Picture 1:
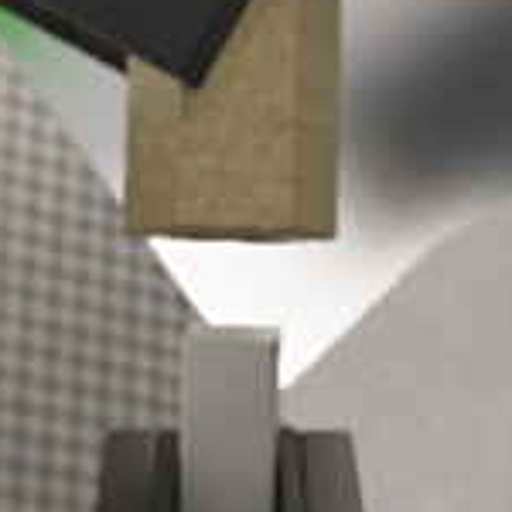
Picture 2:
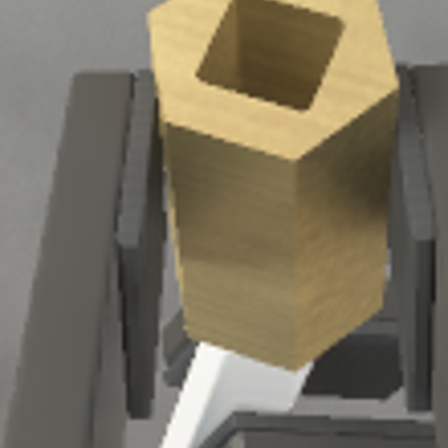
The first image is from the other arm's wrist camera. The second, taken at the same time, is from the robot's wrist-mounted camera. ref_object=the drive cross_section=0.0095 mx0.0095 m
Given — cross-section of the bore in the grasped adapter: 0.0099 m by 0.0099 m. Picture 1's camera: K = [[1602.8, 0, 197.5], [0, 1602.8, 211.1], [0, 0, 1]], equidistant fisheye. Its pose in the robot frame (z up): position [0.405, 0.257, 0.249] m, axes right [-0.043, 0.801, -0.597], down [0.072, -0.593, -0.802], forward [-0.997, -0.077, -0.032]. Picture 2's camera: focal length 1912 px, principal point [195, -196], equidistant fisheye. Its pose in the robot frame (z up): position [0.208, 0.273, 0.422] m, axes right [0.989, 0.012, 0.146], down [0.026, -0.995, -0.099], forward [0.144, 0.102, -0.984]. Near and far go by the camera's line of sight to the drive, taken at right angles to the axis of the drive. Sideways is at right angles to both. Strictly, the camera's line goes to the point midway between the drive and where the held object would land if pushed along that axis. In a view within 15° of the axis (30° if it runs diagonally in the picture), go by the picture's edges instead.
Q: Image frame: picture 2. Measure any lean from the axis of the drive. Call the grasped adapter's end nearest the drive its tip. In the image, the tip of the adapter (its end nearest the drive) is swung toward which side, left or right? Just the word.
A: right
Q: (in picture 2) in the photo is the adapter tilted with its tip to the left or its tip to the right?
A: right
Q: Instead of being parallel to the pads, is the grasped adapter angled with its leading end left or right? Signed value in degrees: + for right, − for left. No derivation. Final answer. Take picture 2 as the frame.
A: 0
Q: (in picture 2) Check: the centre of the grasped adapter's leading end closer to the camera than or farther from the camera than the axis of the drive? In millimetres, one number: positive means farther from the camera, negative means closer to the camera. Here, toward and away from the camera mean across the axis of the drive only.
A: -1.1
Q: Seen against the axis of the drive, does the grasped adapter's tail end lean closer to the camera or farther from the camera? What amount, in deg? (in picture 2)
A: closer, 5 deg
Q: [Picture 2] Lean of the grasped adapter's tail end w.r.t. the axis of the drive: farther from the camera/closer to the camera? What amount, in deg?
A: closer, 5 deg
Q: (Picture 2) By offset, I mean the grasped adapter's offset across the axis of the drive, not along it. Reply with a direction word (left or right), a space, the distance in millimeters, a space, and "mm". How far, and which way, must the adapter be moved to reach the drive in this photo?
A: right 1.0 mm
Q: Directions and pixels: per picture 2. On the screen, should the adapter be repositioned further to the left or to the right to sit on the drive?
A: It should be repositioned further to the right.
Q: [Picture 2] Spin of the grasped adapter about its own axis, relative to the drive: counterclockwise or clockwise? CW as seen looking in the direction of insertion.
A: clockwise
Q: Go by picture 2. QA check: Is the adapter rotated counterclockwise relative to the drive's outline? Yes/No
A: No
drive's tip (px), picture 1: [233, 331]
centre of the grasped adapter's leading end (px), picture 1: [229, 237]
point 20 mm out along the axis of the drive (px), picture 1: [237, 133]
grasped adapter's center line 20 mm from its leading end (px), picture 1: [235, 43]
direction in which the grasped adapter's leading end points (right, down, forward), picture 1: [-0.03, 1.00, -0.09]
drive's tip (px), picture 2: [270, 316]
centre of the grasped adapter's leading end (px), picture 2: [276, 276]
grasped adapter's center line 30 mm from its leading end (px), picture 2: [272, 103]
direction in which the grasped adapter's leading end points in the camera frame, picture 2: [0.04, 0.69, 0.73]
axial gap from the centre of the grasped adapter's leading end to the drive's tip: 9.4 mm
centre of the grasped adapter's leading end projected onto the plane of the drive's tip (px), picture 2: [257, 321]
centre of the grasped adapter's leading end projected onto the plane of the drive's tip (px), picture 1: [227, 328]
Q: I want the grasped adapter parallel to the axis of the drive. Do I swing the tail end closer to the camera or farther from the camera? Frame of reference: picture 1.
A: closer
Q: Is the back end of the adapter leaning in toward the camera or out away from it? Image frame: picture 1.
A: away
